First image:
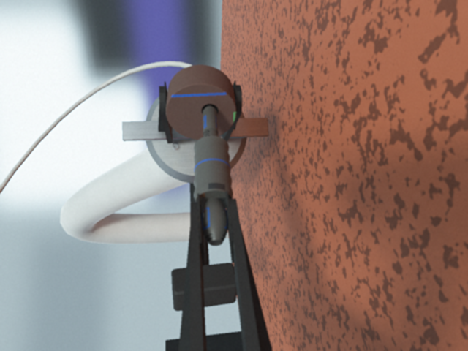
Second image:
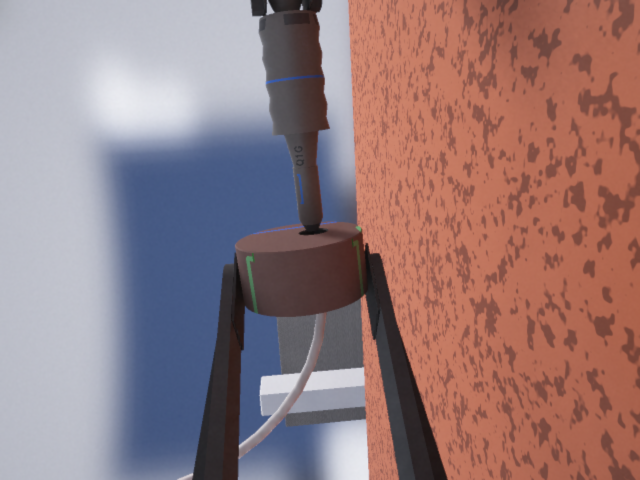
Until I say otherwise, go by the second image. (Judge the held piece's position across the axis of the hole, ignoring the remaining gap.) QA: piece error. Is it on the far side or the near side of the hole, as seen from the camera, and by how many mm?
Far side, 1.9 mm

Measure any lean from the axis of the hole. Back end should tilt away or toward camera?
away

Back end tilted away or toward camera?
toward
